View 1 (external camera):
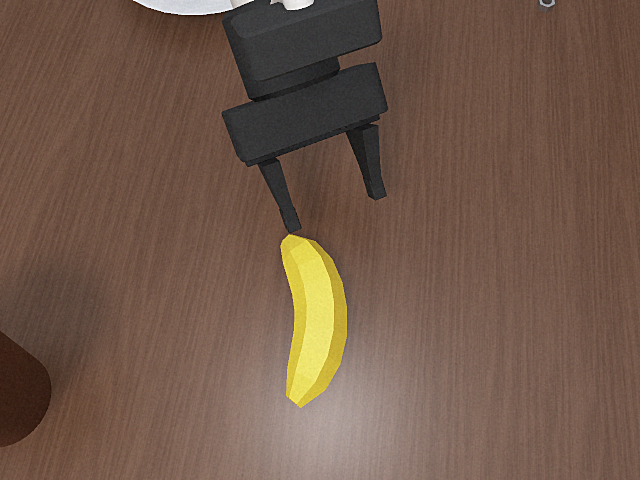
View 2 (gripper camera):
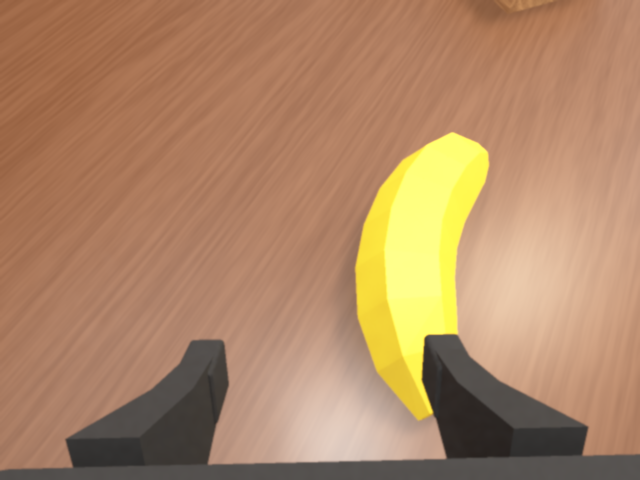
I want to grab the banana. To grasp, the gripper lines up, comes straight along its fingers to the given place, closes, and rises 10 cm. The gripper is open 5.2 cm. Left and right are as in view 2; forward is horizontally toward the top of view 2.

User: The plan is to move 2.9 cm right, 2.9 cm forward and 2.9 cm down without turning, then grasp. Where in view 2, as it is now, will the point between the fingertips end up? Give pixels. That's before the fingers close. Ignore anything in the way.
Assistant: (405, 301)

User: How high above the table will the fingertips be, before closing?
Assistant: 1.1 cm

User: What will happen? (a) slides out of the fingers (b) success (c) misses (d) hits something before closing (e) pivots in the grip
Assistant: b
